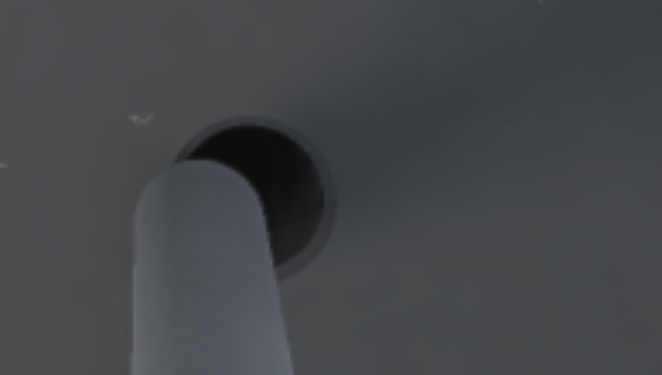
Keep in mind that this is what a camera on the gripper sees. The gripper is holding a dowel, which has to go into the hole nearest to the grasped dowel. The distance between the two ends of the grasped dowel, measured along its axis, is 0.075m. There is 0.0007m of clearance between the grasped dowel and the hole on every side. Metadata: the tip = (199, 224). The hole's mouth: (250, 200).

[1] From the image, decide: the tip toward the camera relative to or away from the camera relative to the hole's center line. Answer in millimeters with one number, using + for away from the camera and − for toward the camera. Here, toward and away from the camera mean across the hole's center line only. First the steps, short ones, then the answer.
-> Tip at (199, 224), hole at (250, 200)
Gap along the axis ≈ 0.3 mm
Pushed straight in, it lands at (199, 223)
Its miss has a component of 15.3 px away from the camera
Scale that way ≈ 13.08 px/mm
Offset = 15.3 / 13.08 = 1.2 mm
Answer: 1.2
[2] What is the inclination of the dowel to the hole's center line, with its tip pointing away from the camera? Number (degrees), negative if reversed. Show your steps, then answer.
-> Tip at (199, 224)
30 mm back along its center line: (210, 358)
If it were straight, that would be at (217, 367)
The difference has a component of 9.4 px toward the camera
At about 15.86 px/mm, that's 9.4 / 15.86 = 0.6 mm
Its tail end leans asin(0.6 / 30) = 1° that way, so its tip points away from the camera
Answer: 1
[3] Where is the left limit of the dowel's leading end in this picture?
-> (135, 233)
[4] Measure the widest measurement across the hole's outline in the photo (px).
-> 149
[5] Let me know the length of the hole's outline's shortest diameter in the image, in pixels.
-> 144
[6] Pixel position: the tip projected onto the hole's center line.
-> (251, 201)
